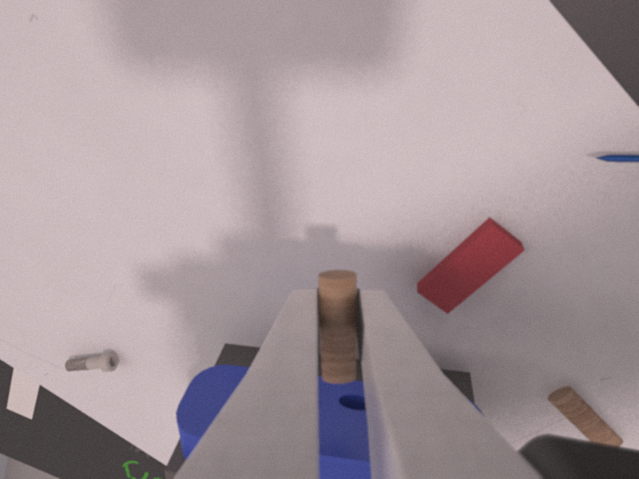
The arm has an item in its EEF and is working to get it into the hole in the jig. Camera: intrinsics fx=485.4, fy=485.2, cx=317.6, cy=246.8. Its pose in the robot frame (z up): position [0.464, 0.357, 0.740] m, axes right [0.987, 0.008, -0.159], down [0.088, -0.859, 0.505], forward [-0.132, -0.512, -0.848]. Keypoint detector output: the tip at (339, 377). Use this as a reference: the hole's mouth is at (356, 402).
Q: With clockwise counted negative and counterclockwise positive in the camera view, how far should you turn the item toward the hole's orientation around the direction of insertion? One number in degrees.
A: -9°
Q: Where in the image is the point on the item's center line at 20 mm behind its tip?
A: (338, 326)
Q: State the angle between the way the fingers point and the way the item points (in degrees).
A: 93
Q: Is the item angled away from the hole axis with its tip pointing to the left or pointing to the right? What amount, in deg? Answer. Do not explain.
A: 3 degrees right
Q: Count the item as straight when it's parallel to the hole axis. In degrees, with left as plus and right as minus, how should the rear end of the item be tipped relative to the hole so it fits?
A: -3°
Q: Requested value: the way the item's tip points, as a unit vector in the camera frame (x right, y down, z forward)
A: [0.03, 0.89, 0.46]
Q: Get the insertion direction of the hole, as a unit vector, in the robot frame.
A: [0.00, -1.00, 0.00]
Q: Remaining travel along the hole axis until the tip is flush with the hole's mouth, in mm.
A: 18 mm
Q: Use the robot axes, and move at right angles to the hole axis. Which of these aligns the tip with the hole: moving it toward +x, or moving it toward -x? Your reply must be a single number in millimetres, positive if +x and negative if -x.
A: 6
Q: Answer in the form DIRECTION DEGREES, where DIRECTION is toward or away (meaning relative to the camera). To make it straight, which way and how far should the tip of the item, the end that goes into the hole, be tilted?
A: away 3
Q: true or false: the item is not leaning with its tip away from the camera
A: true
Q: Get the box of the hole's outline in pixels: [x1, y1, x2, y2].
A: [338, 394, 374, 410]
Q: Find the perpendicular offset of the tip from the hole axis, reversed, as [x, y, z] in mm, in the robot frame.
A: [5.7, 0.0, -7.1]
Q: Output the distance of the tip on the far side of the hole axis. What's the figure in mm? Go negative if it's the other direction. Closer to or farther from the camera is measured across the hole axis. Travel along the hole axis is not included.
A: -7
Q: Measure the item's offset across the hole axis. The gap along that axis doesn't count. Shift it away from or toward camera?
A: Away
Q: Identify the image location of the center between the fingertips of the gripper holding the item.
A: (337, 305)
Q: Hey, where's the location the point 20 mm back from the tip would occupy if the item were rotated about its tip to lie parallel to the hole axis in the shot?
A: (341, 328)
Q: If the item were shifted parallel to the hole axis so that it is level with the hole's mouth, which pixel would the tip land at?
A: (337, 416)
